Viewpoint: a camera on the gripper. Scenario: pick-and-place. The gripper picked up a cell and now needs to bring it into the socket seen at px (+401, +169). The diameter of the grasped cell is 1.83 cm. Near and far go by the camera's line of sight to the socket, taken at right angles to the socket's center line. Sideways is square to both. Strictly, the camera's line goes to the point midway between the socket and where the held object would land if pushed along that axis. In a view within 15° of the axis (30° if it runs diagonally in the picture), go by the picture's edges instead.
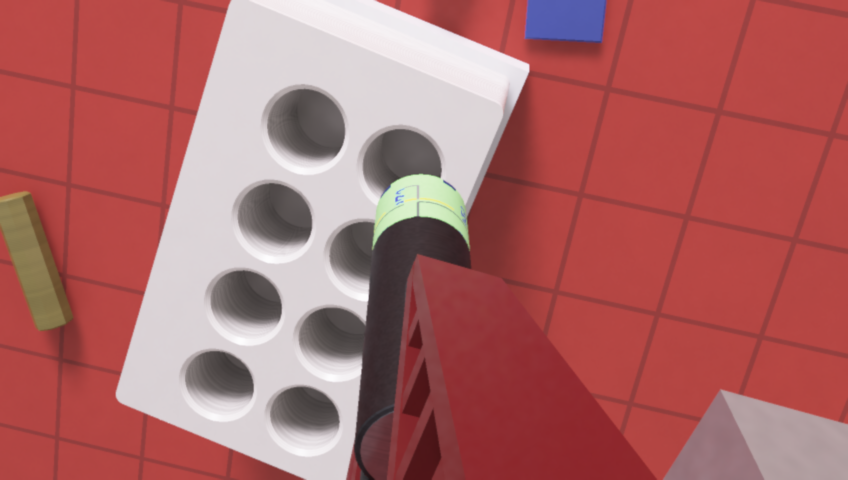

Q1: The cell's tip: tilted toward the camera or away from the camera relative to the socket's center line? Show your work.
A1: Tip at (421, 213)
10 mm back along its center line: (421, 239)
If it were straight, that would be at (414, 228)
The difference has a component of 7.2 px away from the camera
At about 4.93 px/mm, that's 7.2 / 4.93 = 1.5 mm
Its tail end leans asin(1.5 / 10) = 9° that way, so its tip points toward the camera
Final answer: toward

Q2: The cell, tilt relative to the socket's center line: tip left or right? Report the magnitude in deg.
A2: 13° left

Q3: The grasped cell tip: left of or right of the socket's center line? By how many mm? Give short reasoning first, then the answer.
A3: Tip at (421, 213), socket at (401, 169)
Gap along the axis ≈ 26.5 mm
Pushed straight in, it lands at (435, 183)
Its miss has a component of 36.7 px right
Scale that way ≈ 4.27 px/mm
Offset = 36.7 / 4.27 = 8.6 mm
Final answer: 8.6 mm right

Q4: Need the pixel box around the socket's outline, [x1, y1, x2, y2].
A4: [361, 129, 441, 208]

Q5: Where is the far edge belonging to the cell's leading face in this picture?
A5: (399, 247)

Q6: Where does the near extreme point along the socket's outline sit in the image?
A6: (421, 135)

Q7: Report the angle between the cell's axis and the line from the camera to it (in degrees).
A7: 30

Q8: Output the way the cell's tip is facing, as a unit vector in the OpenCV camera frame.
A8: [-0.01, -0.52, 0.85]

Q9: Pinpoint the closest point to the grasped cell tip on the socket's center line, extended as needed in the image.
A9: (381, 198)

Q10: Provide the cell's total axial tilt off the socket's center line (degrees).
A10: 16
